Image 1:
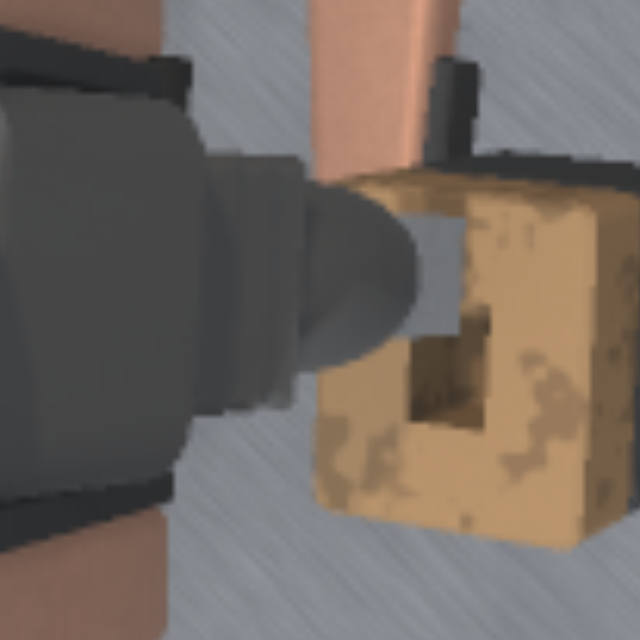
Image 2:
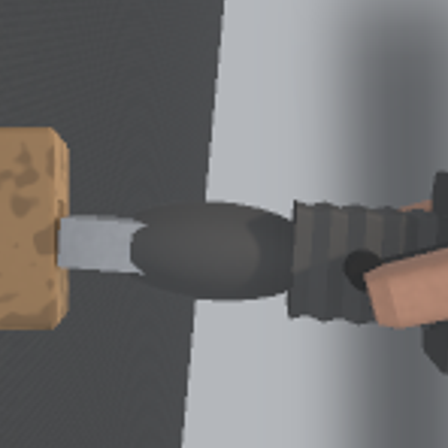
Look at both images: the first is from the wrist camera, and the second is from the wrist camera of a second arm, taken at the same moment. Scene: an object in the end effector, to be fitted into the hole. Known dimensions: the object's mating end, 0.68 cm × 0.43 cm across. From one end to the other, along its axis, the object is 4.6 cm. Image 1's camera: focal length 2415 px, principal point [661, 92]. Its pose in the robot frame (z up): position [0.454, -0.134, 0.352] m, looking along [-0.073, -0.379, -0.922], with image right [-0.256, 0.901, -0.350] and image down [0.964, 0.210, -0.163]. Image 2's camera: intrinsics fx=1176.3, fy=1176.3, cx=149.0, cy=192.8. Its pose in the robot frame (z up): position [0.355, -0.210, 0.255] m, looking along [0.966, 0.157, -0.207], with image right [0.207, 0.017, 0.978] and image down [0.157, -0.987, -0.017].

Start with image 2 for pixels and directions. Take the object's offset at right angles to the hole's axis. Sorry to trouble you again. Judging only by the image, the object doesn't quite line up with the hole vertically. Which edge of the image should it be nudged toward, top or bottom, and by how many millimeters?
Top, 1.0 mm

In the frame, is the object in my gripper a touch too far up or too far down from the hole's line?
down

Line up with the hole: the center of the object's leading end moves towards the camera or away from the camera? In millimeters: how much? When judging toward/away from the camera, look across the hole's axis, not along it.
away, 5.2 mm

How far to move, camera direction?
5.2 mm away from the camera.

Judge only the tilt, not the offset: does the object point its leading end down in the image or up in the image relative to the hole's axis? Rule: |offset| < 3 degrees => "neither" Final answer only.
up

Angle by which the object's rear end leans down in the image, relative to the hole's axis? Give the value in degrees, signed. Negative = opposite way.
+5

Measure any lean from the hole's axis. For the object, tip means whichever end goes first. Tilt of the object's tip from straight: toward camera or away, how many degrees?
Away, 6°
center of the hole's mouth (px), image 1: [448, 362]
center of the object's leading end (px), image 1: [432, 273]
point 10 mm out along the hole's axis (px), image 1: [364, 391]
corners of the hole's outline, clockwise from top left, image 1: [411, 293], [490, 303], [484, 432], [405, 420]
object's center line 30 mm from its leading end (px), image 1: [97, 281]
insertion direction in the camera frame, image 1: [0.37, -0.05, 0.93]
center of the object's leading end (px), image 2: [65, 239]
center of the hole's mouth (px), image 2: [62, 228]
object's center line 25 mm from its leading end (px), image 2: [343, 260]
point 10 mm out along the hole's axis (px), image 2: [167, 227]
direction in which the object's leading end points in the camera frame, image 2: [-0.99, -0.07, 0.10]
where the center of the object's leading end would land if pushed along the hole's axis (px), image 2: [58, 239]
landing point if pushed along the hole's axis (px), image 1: [436, 272]
